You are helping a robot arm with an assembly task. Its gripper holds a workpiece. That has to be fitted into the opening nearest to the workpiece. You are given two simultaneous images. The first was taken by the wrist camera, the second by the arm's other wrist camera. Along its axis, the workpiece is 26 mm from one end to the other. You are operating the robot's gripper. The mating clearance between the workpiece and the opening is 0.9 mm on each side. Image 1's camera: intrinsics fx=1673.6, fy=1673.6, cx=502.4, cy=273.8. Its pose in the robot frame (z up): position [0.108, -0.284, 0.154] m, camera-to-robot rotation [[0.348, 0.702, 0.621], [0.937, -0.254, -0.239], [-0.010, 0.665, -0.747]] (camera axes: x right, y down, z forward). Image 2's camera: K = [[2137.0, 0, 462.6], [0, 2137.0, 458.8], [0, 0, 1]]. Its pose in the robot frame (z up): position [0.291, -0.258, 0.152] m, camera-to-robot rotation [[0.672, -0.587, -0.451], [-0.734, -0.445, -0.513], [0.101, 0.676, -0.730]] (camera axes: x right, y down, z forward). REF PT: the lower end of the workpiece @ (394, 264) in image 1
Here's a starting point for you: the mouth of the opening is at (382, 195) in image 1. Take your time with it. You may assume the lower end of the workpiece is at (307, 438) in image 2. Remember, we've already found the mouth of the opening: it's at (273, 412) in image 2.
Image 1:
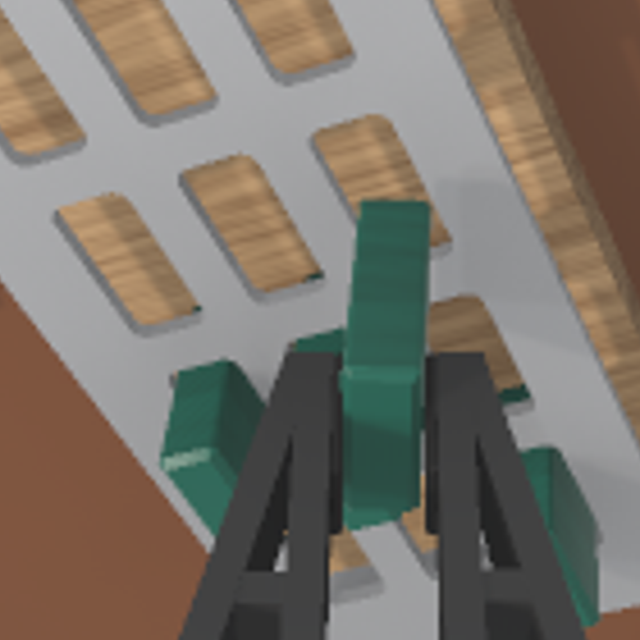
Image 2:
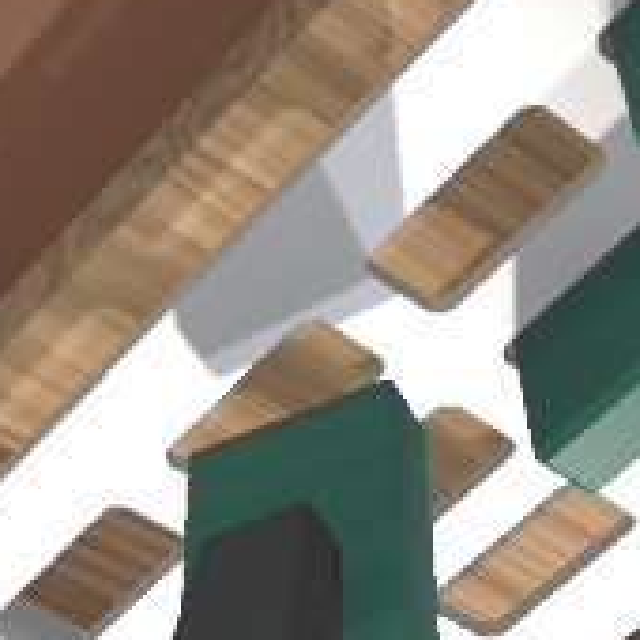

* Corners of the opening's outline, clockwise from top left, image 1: (302, 134), (385, 109), (458, 252), (380, 274)
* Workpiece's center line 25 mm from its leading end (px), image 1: (382, 441)
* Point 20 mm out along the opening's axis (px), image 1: (369, 330)
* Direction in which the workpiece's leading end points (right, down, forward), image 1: [0.00, -0.63, 0.77]
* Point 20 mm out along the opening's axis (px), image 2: (283, 589)
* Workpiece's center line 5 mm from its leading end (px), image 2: (307, 482)
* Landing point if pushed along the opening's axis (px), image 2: (303, 383)
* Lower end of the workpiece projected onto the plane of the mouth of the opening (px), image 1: (398, 222)

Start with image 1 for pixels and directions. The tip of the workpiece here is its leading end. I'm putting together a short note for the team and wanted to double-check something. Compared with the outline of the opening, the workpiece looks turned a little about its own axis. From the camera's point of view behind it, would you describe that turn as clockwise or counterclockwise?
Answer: Clockwise

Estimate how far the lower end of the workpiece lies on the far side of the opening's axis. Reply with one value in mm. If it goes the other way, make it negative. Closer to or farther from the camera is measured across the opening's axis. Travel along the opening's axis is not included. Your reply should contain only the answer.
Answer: +3.4

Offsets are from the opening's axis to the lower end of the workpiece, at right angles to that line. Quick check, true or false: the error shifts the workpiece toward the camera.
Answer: False

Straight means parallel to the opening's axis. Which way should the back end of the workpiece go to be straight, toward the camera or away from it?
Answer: Away from the camera, by 2°.

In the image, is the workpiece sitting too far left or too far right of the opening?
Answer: Right

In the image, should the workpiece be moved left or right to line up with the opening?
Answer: Left
